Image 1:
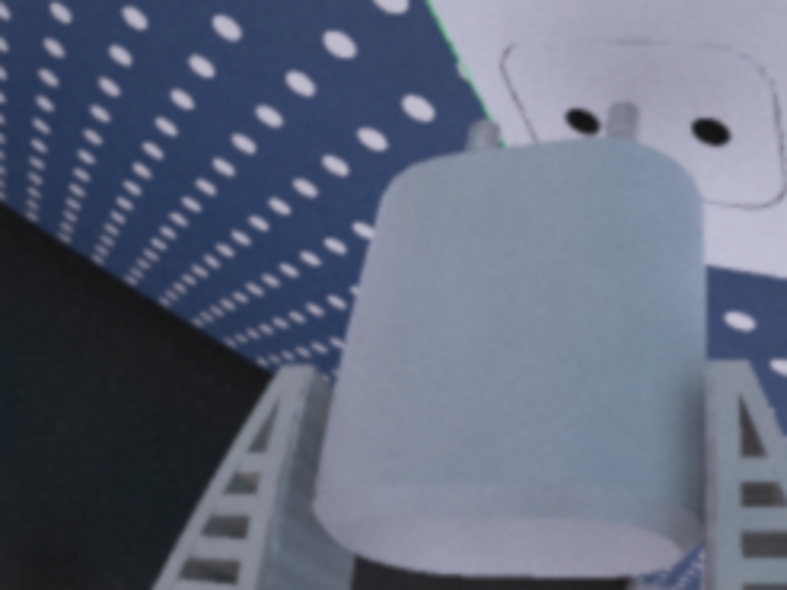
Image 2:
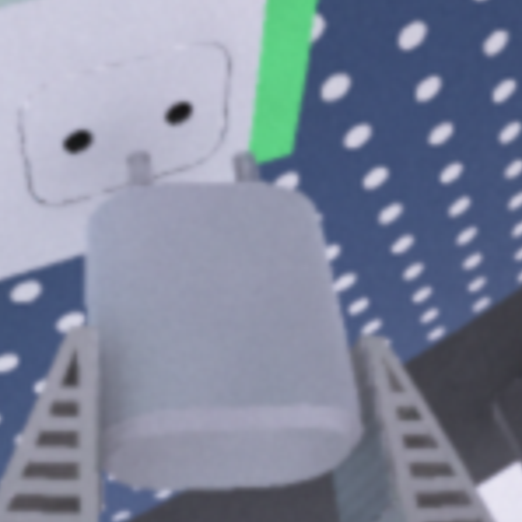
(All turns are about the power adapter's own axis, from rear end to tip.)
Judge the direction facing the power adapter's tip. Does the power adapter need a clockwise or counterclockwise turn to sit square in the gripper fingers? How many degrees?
counterclockwise, 6°
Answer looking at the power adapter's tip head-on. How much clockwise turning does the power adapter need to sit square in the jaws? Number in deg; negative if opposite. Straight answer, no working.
-6
